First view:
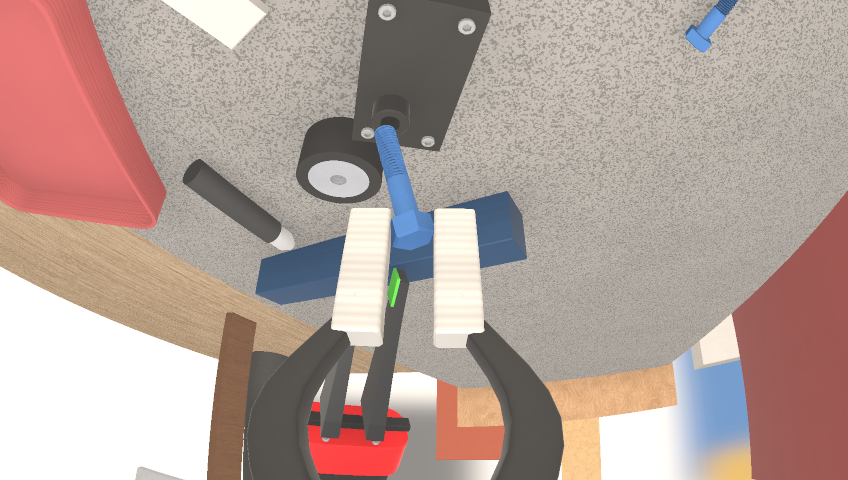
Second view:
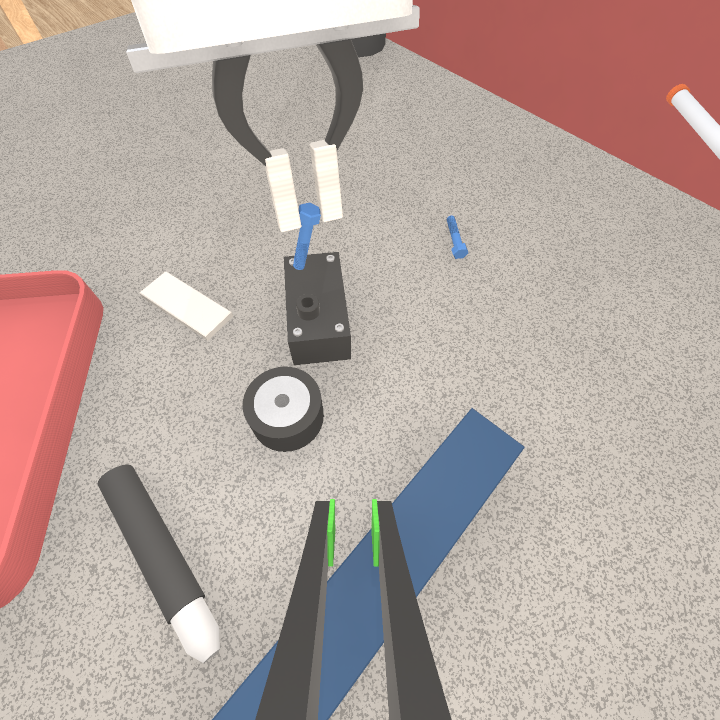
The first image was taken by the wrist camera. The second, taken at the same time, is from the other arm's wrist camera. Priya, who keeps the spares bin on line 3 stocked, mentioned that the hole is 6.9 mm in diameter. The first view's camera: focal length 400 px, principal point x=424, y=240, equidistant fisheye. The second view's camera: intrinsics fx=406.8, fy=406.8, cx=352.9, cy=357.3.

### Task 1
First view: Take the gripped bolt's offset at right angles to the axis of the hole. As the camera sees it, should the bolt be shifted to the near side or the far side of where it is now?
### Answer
the far side
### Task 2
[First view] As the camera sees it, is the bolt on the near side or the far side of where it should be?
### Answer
the near side
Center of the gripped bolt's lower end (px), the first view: x=384, y=131
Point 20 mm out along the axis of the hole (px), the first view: x=385, y=172
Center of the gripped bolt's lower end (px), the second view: x=298, y=266
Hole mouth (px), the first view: x=390, y=124
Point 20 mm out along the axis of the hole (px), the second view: x=303, y=276
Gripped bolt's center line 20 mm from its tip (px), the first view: x=400, y=189
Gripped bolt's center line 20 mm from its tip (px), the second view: x=305, y=235
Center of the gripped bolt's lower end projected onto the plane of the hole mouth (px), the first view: x=388, y=96
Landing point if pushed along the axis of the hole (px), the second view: x=301, y=285
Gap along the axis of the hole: 1.49 cm
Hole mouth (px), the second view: x=307, y=302
